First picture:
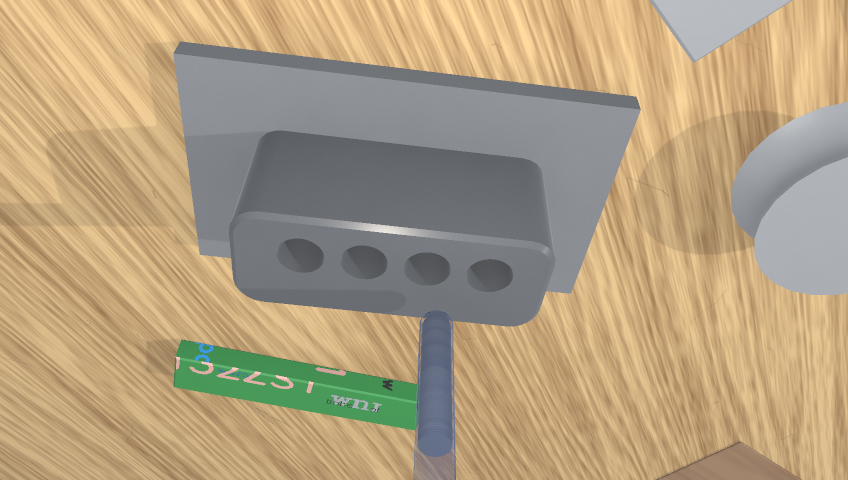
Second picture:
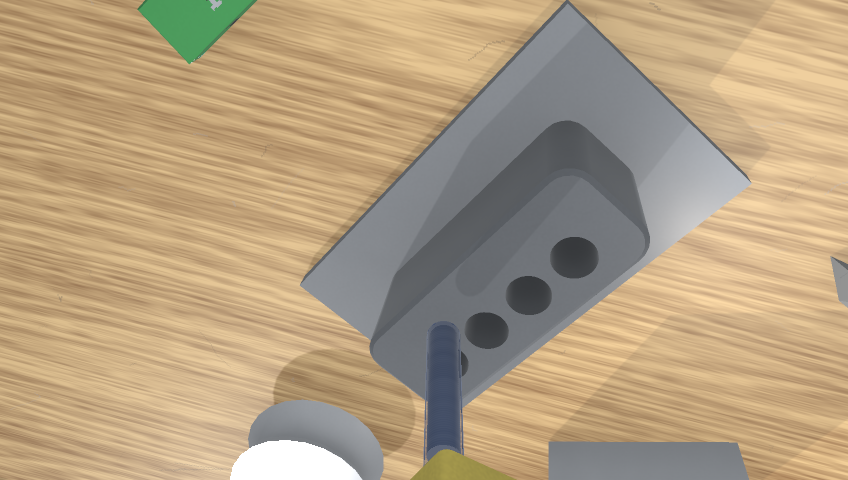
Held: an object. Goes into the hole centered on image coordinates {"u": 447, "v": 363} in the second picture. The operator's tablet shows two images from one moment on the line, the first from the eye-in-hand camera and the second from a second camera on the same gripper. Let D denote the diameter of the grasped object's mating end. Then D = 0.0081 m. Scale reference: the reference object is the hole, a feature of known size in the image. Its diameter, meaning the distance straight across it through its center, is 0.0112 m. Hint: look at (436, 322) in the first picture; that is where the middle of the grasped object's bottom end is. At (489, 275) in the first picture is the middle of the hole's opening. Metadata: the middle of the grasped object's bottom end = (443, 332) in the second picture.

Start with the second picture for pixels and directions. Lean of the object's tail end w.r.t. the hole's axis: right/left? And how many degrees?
8 deg right
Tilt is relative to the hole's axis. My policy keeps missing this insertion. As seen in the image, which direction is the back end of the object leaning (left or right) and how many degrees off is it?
Right, 8 degrees
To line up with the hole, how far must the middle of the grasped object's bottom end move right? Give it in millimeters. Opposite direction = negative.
2.4
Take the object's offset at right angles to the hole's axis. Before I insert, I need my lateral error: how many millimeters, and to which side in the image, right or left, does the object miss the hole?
2.4 mm, left
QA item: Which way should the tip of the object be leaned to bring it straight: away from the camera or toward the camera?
The tip should be leaned 4° away from the camera.
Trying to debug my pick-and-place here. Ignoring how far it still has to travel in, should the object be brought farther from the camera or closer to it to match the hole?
Farther
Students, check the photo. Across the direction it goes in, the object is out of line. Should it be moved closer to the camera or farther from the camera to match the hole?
Farther
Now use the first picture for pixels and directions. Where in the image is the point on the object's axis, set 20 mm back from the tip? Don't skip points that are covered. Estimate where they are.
(435, 382)
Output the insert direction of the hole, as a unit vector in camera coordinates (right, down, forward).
[0.03, -0.69, 0.73]
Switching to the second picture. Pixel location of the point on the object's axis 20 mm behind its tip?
(443, 393)
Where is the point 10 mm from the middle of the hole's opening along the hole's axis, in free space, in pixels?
(442, 388)
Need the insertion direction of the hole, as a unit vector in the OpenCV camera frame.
[0.15, -0.48, 0.87]
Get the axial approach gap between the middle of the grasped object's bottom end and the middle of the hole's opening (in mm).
7.4
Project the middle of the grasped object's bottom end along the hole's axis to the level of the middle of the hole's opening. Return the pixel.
(447, 315)
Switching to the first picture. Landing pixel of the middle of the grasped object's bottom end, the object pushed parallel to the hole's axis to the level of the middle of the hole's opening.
(436, 299)
